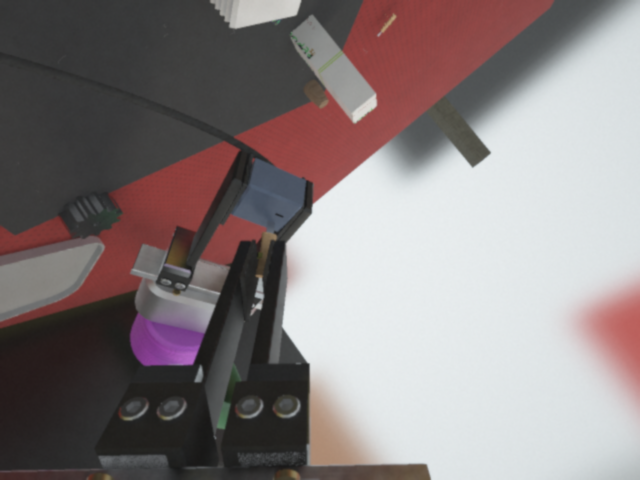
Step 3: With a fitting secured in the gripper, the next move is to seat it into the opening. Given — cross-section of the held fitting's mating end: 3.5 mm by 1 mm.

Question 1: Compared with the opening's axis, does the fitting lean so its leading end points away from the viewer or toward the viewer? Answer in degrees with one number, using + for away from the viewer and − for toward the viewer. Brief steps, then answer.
Leading end at x=271, y=221
20 mm back along its center line: x=265, y=261
If it were straight, that would be at x=264, y=258
The difference has a component of 3.5 px away from the viewer
At about 1.07 px/mm, that's 3.5 / 1.07 = 3.3 mm
Its rear end leans asin(3.3 / 20) = 9° that way, so its leading end points toward the viewer
So: -9

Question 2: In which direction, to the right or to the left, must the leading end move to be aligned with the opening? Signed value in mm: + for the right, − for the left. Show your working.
Leading end at x=271, y=221, opening at x=279, y=215
Gap along the axis ≈ 0.3 mm
Pushed straight in, it lands at x=271, y=221
Its miss has a component of 7.1 px to the left
Scale that way ≈ 2.16 px/mm
Offset = 7.1 / 2.16 = 3.3 mm
So: 3.3

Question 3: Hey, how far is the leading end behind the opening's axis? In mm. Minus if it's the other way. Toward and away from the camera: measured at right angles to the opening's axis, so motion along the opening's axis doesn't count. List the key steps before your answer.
Leading end at x=271, y=221, opening at x=279, y=215
Gap along the axis ≈ 0.3 mm
Pushed straight in, it lands at x=271, y=221
Its miss has a component of 7.2 px away from the viewer
Scale that way ≈ 1.23 px/mm
Offset = 7.2 / 1.23 = 5.9 mm
So: 5.9

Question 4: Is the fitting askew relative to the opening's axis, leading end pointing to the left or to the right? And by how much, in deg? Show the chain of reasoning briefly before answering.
Leading end at x=271, y=221
20 mm back along its center line: x=265, y=261
If it were straight, that would be at x=264, y=258
The difference has a component of 1.2 px to the right
At about 2.26 px/mm, that's 1.2 / 2.26 = 0.5 mm
Its rear end leans asin(0.5 / 20) = 1° that way, so its leading end points to the left
So: 1° left
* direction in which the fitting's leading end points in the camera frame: [0.08, -0.91, 0.40]
